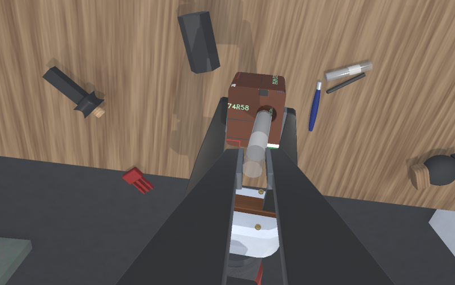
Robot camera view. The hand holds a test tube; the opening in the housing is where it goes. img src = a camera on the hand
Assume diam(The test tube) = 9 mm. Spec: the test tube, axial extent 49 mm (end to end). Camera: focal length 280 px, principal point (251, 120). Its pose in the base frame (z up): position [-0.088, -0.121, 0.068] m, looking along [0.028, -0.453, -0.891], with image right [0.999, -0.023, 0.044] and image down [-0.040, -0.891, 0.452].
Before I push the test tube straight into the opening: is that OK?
No. Swing the test tube's tail end 3.3° right and 3.0° toward the camera, pivoting on its tip. Move the test tube 0.1 cm right and 0.1 cm toward the camera. Then push it straight in.
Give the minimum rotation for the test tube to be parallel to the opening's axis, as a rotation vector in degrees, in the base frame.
[-3, 4, 0]
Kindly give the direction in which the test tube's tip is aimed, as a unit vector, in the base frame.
[0.19, 0.04, -0.98]
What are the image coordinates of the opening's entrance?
(266, 114)
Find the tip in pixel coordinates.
(264, 116)
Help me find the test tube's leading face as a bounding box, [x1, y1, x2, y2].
[257, 110, 271, 122]
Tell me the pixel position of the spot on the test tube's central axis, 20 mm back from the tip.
(260, 134)
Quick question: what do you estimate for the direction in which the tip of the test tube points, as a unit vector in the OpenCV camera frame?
[0.15, -0.48, 0.86]
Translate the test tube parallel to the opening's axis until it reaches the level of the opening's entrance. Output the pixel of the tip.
(264, 116)
